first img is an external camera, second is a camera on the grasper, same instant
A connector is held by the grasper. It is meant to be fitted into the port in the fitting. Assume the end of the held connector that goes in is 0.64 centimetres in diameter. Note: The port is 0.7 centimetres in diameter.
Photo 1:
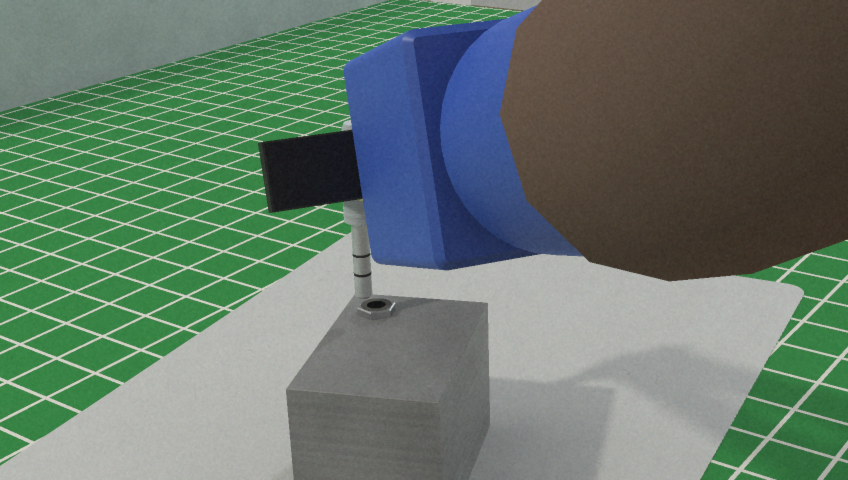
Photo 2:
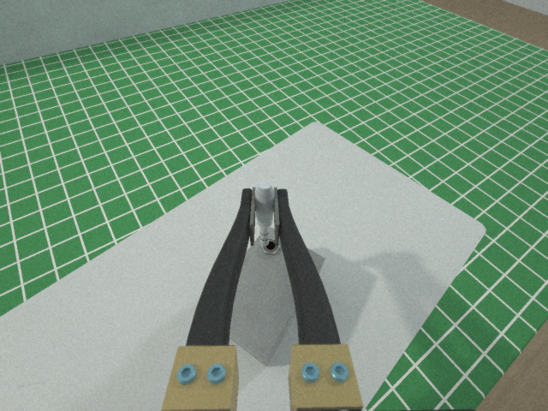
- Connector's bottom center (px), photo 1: (363, 296)
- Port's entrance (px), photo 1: (376, 304)
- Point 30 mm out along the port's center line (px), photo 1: (372, 228)
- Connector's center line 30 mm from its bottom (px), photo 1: (359, 219)
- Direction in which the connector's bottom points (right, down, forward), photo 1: [0.04, 0.93, 0.37]
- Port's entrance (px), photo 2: (270, 245)
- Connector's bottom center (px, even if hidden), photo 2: (264, 242)
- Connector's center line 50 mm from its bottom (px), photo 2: (264, 201)
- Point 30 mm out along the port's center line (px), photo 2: (271, 223)
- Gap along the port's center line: 4.2 mm
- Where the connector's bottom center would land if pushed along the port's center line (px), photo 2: (264, 245)
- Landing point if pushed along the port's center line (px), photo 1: (364, 307)
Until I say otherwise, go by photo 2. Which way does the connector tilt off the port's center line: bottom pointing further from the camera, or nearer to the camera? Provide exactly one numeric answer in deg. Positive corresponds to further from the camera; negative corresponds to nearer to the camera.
0
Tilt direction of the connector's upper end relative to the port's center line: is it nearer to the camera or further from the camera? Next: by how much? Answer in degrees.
0 degrees
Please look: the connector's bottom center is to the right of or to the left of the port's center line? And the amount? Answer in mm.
Left, 4.6 mm
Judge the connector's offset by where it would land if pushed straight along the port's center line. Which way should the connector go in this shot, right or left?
It should go right.
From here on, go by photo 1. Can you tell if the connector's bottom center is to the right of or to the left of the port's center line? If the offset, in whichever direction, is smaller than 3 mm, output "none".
Left
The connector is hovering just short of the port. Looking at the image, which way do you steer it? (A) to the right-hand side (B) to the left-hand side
A
